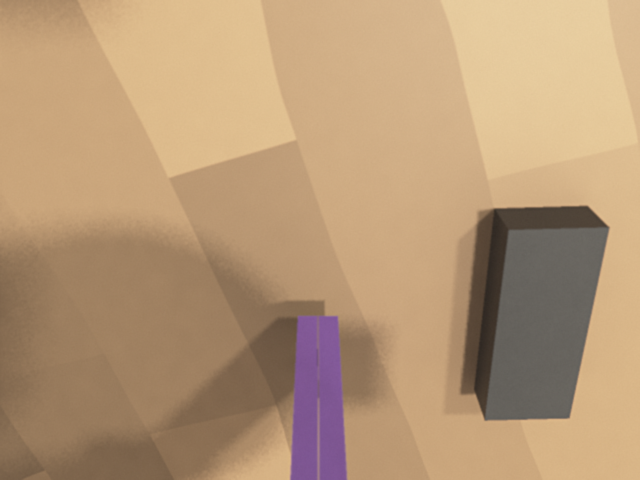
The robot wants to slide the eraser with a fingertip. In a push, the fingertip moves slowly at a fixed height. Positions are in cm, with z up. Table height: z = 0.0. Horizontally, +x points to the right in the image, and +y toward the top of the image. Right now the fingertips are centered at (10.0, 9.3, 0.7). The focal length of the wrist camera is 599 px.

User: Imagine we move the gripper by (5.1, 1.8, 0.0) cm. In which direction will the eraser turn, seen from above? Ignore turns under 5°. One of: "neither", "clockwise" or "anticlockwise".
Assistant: clockwise

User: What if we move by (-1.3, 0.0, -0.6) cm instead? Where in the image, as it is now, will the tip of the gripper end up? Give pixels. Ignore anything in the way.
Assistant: (267, 328)

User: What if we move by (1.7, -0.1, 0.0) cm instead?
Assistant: (387, 345)

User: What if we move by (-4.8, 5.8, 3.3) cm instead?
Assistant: (14, 170)
